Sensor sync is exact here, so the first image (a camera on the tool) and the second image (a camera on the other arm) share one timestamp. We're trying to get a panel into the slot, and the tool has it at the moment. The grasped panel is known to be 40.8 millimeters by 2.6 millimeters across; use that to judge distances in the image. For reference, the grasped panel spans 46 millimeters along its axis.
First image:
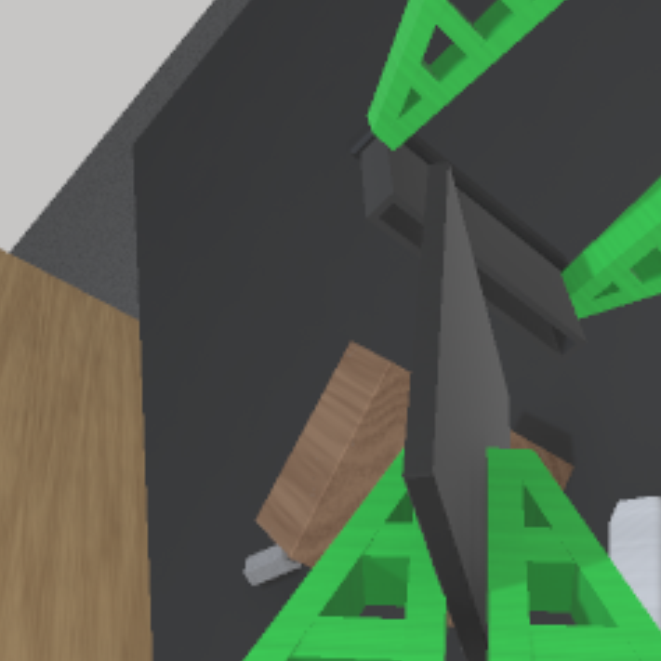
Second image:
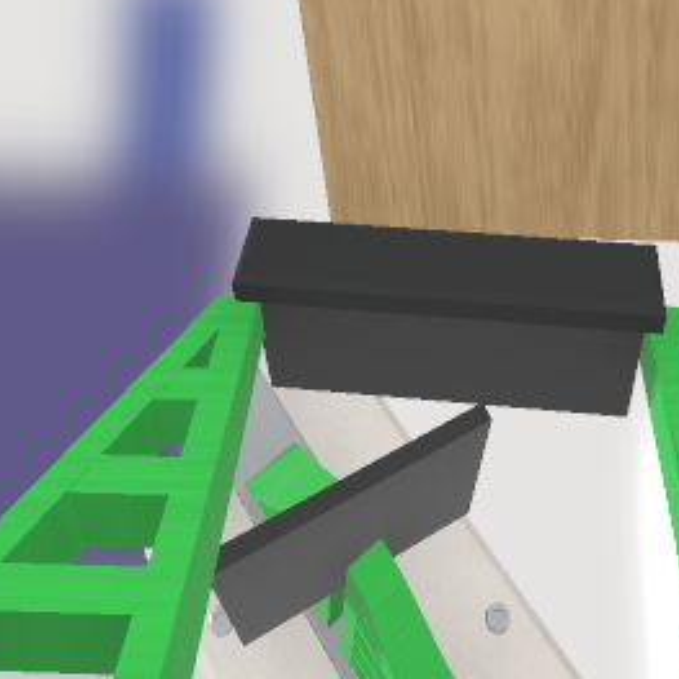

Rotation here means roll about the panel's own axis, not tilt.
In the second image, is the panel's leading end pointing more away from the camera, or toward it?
toward
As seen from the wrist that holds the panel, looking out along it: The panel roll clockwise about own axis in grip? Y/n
no
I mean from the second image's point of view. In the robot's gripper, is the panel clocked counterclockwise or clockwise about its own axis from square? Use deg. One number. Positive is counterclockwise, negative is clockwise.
-12.1
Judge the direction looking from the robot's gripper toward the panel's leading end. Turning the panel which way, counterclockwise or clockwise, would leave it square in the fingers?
clockwise
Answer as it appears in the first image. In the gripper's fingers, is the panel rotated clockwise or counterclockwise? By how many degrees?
12.1° counterclockwise
